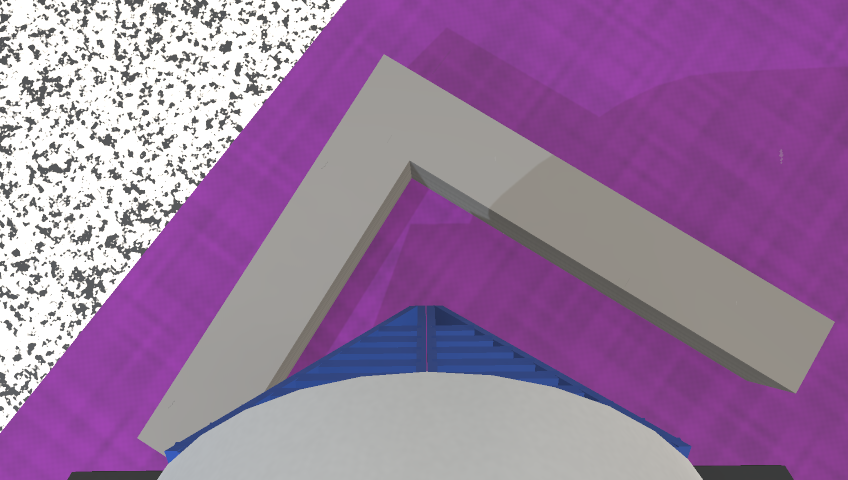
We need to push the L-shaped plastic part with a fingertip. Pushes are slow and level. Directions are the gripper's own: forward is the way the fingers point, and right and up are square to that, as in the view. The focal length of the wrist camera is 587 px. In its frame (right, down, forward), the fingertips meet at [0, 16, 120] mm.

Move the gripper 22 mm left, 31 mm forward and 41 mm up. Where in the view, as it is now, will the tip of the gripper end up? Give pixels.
[320, 75]

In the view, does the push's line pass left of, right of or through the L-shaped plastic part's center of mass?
Left of it

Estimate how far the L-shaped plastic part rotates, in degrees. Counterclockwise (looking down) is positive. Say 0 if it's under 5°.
-21
